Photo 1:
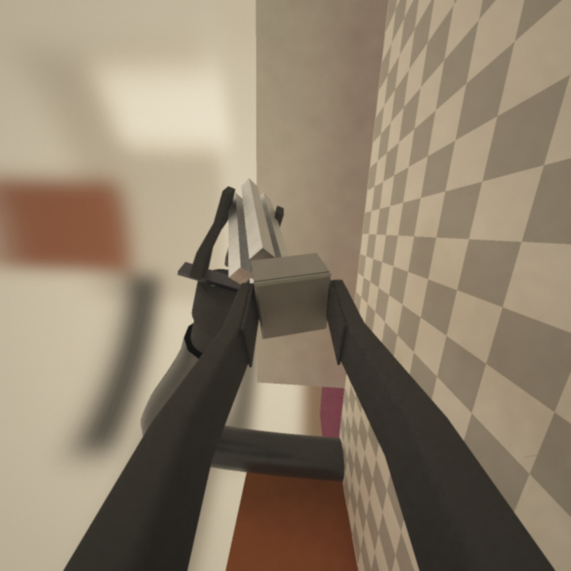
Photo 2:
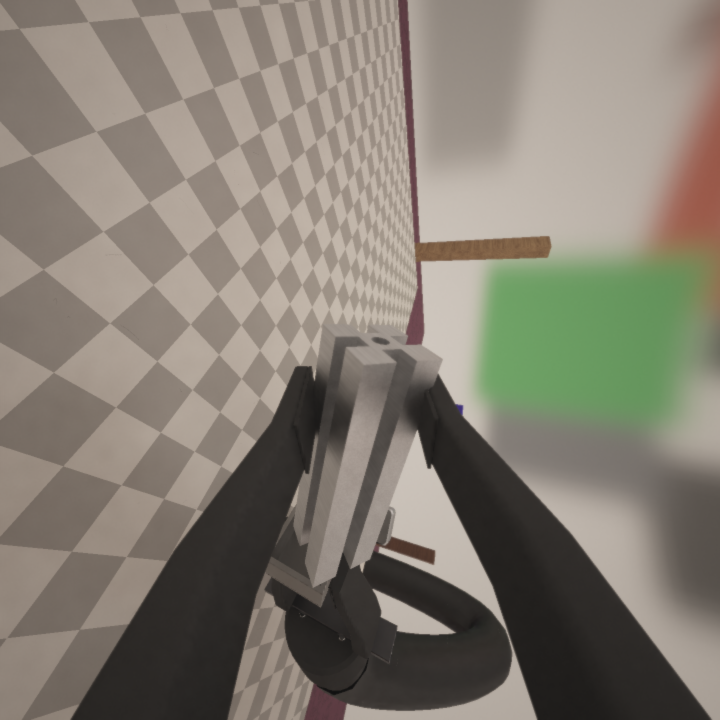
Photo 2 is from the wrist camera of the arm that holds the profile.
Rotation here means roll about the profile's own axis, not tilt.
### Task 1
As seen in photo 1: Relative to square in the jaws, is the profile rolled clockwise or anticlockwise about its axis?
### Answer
clockwise

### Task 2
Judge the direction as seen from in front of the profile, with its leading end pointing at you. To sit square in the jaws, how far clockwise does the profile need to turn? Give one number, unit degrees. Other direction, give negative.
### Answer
-28

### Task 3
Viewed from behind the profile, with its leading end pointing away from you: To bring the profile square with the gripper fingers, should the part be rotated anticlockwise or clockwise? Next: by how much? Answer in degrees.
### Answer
clockwise, 28 deg

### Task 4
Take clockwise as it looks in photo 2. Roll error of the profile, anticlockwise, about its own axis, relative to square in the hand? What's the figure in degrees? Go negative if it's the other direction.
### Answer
28
